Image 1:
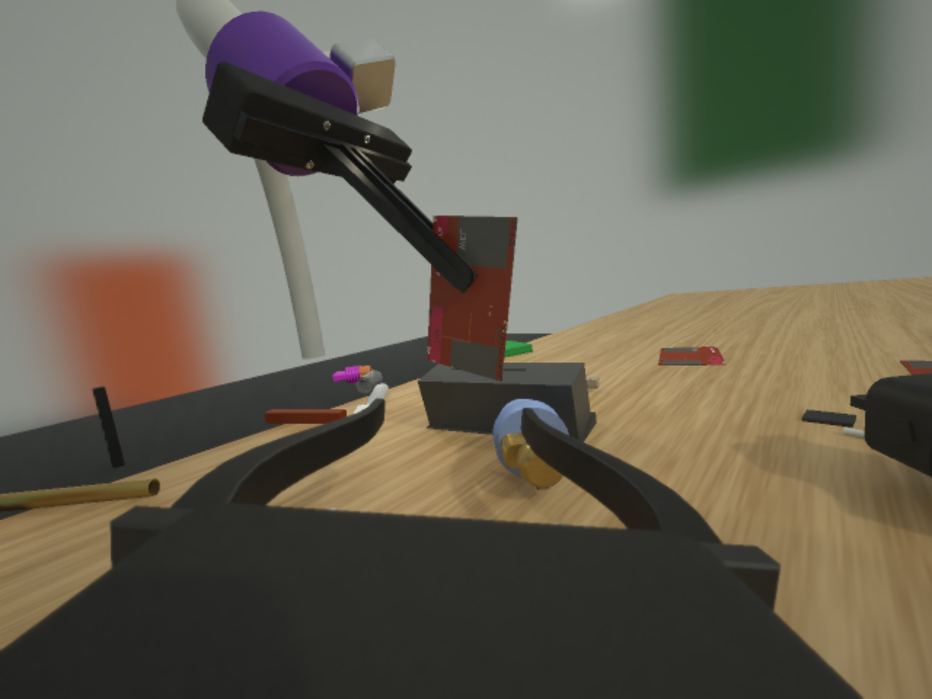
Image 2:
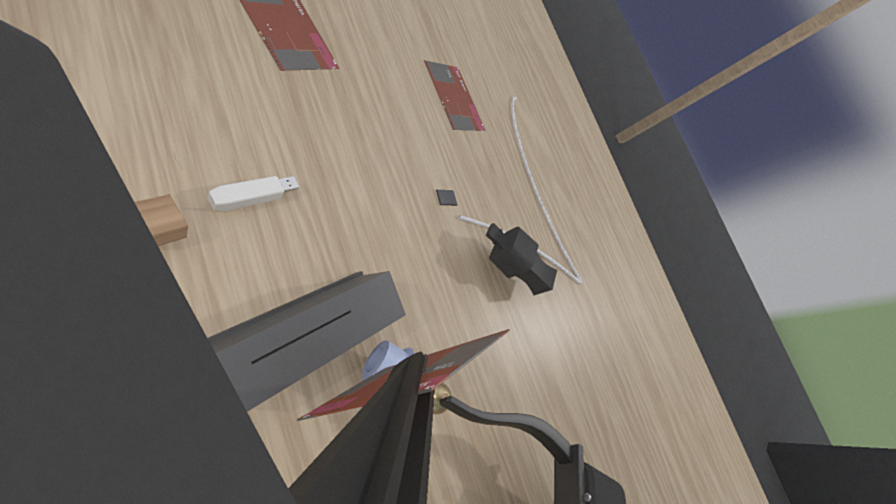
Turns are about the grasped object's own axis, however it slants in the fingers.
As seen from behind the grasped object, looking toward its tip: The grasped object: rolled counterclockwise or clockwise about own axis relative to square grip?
Clockwise
